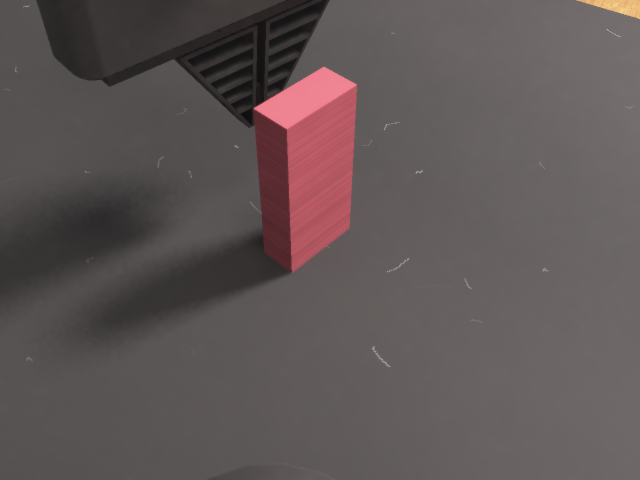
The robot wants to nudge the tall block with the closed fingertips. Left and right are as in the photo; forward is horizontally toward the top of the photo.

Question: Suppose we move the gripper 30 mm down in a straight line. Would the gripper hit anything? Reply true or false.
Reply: false
